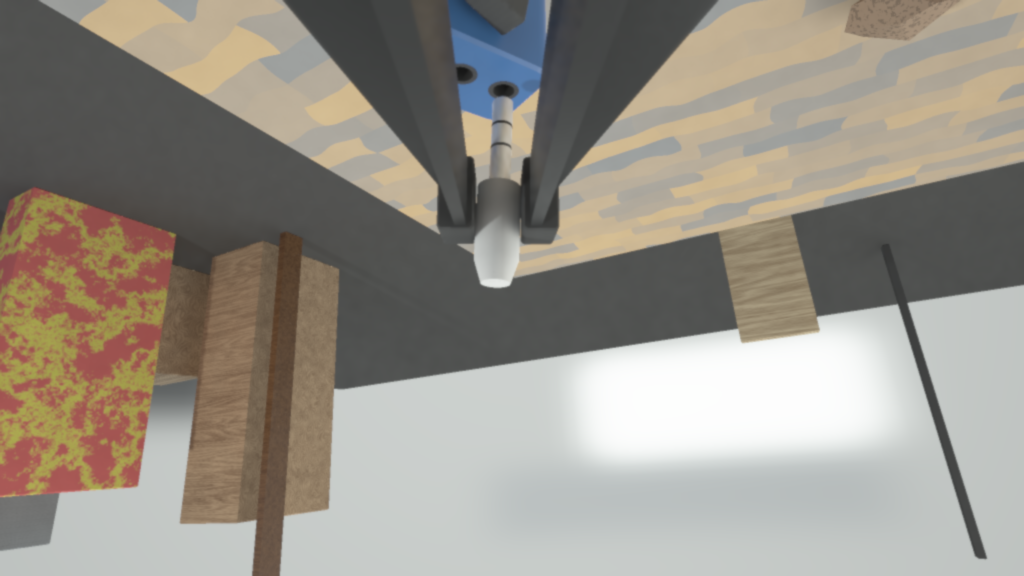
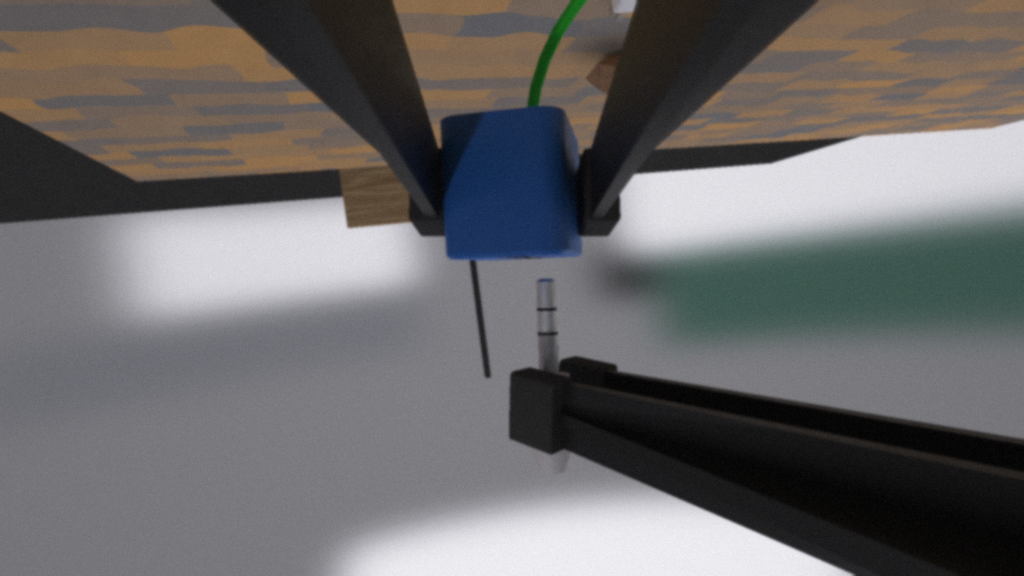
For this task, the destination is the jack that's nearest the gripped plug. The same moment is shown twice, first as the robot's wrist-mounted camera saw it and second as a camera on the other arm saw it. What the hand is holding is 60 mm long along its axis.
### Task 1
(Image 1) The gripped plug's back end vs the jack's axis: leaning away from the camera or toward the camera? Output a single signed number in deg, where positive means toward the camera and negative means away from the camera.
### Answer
+1
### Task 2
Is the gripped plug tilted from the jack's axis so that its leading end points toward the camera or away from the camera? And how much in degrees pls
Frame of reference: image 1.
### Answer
away, 1°
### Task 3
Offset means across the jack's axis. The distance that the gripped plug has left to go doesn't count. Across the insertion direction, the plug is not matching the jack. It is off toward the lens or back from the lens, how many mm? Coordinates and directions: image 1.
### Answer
Toward the lens, 4.4 mm.
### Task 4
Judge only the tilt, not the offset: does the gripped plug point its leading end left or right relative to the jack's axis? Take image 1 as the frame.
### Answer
right
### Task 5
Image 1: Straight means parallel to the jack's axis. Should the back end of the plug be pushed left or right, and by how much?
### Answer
Right, 2°
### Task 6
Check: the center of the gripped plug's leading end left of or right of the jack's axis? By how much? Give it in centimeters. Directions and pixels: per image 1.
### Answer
left, 0.02 cm
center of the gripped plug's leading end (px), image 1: (503, 100)
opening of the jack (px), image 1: (503, 90)
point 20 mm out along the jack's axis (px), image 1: (503, 146)
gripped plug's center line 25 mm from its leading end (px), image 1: (500, 172)
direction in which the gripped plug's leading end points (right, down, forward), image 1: [0.03, -0.96, 0.28]
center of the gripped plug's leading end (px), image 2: (545, 278)
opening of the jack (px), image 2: (534, 258)
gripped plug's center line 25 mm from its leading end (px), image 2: (548, 358)
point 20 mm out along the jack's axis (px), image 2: (537, 320)
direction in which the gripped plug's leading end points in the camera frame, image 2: [-0.03, -1.00, 0.01]
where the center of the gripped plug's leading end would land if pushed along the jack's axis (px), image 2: (545, 257)
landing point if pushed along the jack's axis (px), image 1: (503, 82)
